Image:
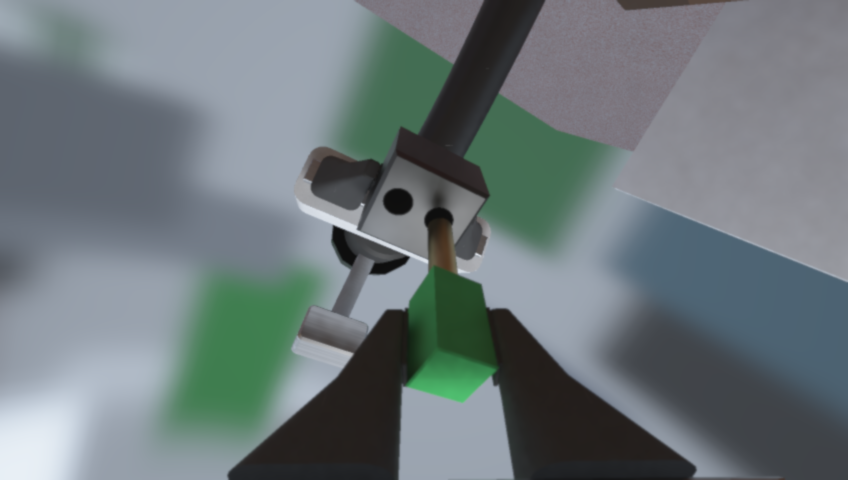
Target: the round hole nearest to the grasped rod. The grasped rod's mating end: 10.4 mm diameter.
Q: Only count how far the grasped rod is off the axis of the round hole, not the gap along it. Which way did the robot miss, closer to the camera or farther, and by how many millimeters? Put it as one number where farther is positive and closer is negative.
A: -2.1 mm

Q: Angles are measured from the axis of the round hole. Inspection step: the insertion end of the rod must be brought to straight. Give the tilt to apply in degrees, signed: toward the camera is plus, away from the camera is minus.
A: -2°

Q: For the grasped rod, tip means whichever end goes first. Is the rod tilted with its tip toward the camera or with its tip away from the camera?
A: It's tilted 2° with its tip toward the camera.

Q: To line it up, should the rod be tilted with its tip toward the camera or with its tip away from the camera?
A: Tilt it 2° with its tip away from the camera.
